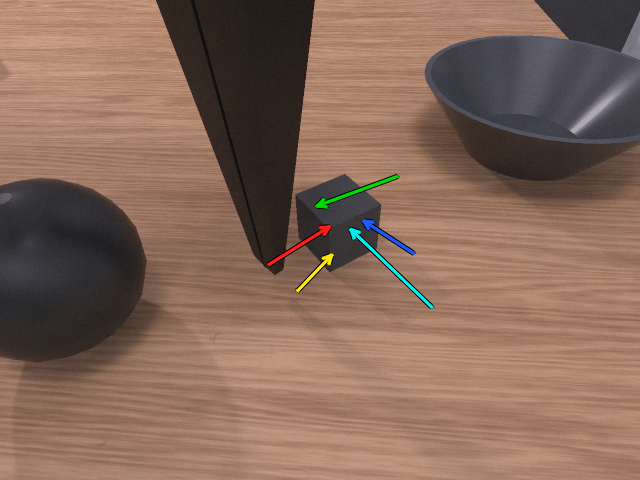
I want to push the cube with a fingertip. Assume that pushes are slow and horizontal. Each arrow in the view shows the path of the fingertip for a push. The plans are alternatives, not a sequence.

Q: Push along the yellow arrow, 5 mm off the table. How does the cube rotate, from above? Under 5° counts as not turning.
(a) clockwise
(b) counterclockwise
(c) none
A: b

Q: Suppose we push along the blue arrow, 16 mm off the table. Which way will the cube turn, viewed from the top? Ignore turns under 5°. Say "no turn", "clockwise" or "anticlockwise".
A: anticlockwise

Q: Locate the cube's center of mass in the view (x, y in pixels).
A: (337, 222)
